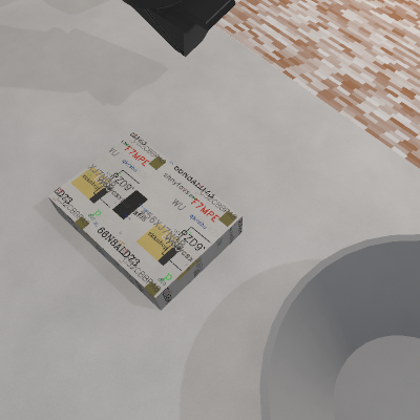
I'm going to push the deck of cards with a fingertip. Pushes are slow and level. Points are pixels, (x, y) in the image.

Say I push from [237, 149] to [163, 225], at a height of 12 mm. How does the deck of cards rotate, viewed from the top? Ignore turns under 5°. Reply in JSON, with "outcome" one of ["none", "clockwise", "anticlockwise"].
{"outcome": "clockwise"}
